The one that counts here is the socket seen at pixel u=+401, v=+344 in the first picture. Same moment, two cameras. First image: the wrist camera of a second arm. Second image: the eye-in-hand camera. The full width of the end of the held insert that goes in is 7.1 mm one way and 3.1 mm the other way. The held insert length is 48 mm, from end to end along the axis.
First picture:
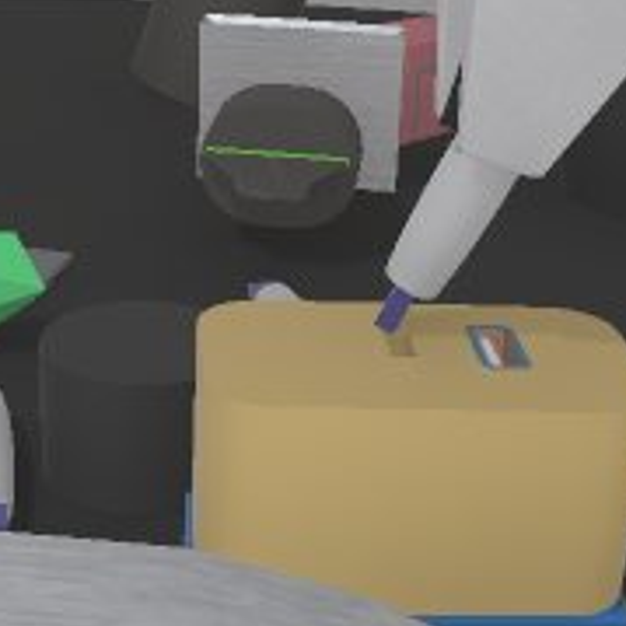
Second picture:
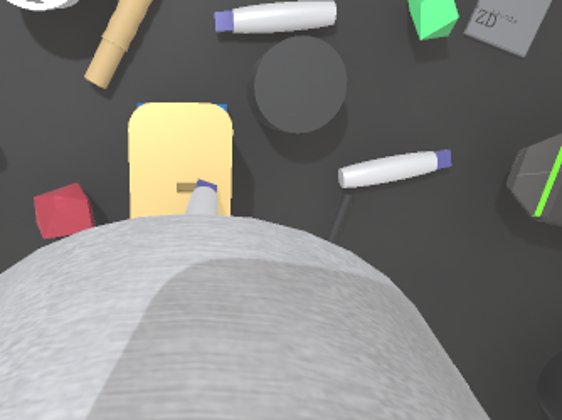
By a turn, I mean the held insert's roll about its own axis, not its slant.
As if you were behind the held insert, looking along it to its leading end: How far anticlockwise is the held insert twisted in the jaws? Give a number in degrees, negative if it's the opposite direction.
-18

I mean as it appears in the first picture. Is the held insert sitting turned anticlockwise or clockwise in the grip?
clockwise

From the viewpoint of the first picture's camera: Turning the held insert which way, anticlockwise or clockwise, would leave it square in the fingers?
anticlockwise
